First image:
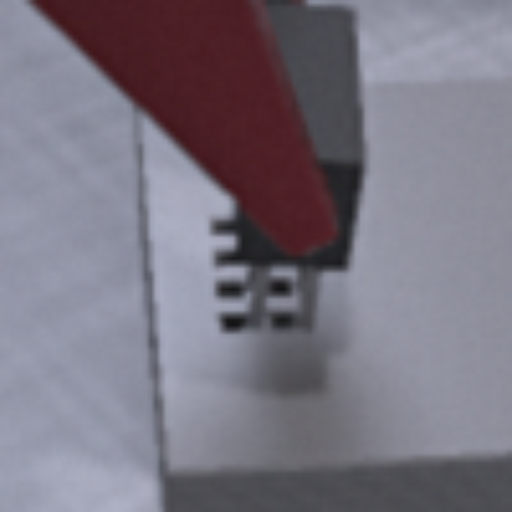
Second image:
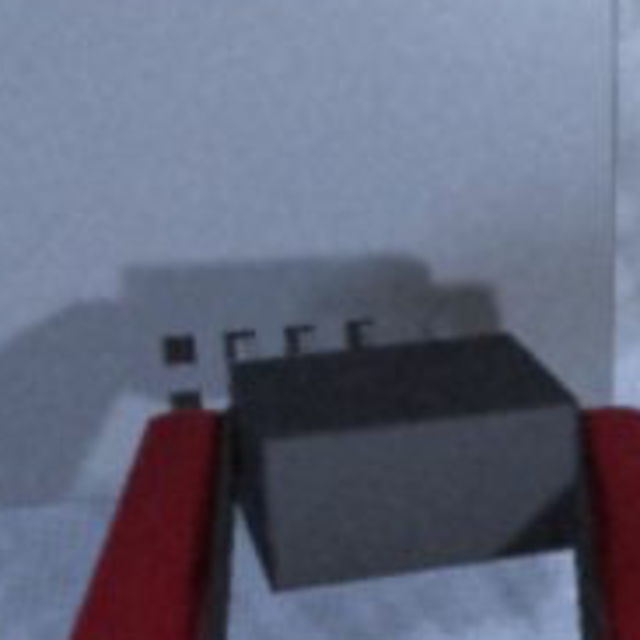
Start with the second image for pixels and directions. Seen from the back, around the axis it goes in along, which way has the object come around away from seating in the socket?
Clockwise
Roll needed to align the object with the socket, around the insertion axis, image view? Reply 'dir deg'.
ccw 2.1
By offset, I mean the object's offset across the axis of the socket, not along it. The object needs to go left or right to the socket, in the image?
Left
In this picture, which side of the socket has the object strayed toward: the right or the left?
It has strayed toward the right.
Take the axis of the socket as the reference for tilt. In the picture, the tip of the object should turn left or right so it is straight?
right
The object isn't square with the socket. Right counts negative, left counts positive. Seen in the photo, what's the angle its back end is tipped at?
-8.0°
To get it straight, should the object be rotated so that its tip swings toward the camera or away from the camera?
Toward the camera
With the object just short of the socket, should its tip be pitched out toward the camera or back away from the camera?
Out toward the camera
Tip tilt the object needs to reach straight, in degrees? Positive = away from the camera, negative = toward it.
-4.6°
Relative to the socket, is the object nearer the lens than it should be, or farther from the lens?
Nearer
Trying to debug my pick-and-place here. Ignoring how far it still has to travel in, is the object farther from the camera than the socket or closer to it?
Closer
